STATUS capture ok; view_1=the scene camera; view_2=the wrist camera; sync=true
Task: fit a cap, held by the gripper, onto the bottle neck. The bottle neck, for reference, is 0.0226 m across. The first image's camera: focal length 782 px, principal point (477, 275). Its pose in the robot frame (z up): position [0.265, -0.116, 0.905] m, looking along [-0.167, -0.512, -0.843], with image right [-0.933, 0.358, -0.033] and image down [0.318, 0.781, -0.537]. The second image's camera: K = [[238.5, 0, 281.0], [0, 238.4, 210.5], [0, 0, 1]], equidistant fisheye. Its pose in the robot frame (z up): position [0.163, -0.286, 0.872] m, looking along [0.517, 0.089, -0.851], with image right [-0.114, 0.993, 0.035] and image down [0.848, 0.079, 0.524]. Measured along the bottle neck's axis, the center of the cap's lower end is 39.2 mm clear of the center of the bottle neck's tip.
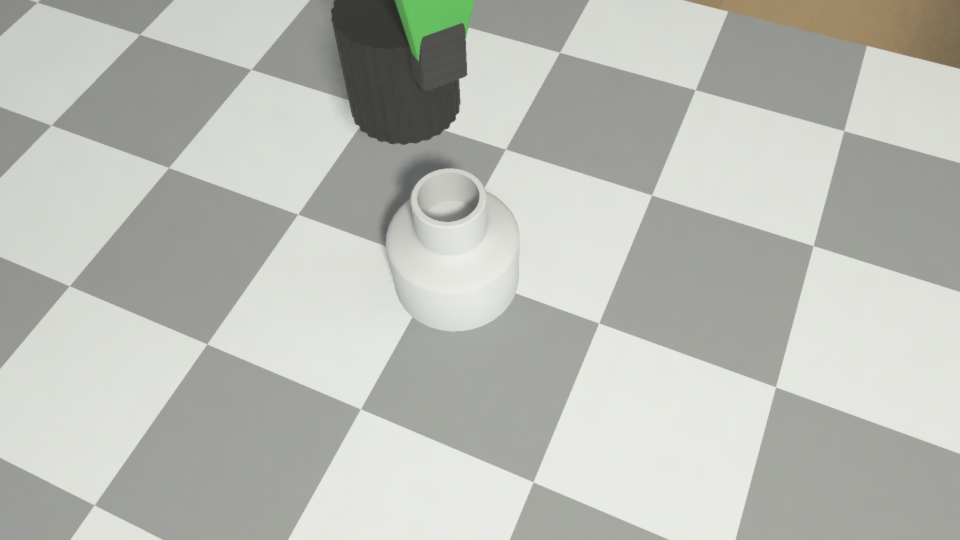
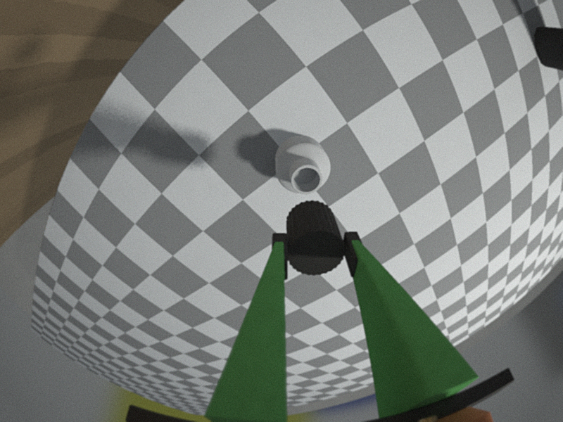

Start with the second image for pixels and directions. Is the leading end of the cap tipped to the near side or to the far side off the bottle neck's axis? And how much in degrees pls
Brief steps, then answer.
Leading end at (310, 221)
20 mm back along its center line: (314, 243)
If it were straight, that would be at (315, 244)
The difference has a component of 1.0 px to the near side
At about 1.52 px/mm, that's 1.0 / 1.52 = 0.7 mm
Its tail end leans asin(0.7 / 20) = 2° that way, so its leading end points to the far side
So: Far side, 2°

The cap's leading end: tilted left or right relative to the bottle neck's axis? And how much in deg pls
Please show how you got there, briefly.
Leading end at (310, 221)
20 mm back along its center line: (314, 243)
If it were straight, that would be at (315, 244)
The difference has a component of 0.9 px left
At about 2.01 px/mm, that's 0.9 / 2.01 = 0.4 mm
Its tail end leans asin(0.4 / 20) = 1° that way, so its leading end points right
So: Right, 1°

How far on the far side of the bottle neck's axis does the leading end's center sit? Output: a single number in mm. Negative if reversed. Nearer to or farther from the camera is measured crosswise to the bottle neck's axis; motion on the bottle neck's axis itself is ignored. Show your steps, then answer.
The second image: leading end at (310, 221), bottle neck at (306, 180)
The first image: leading end at (405, 105), bottle neck at (448, 196)
Let g be the gap along the axis, d the offset away from the second image's camera, and s the offset to the right in the second image
s ≈ -4.8 mm
In the second image it looks 22.9 mm out along the axis: 0.43 g + 0.9 d + 0.03 s = 22.9
In the first image it looks 24.0 mm out along the axis: 0.62 g - 0.49 d - 0.61 s = 24.0
Solving: g = 39.4 mm, d = 6.8 mm
So: 6.8
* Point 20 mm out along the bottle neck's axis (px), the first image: (443, 151)
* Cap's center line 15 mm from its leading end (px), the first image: (399, 57)
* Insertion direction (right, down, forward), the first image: [0.03, 0.54, 0.84]
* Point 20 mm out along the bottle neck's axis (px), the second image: (311, 193)
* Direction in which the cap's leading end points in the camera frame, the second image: [0.00, -0.50, 0.86]
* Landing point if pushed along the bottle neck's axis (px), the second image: (302, 190)
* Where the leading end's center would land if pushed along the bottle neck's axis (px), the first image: (420, 200)

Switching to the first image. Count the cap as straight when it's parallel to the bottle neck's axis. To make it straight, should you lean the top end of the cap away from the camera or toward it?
toward
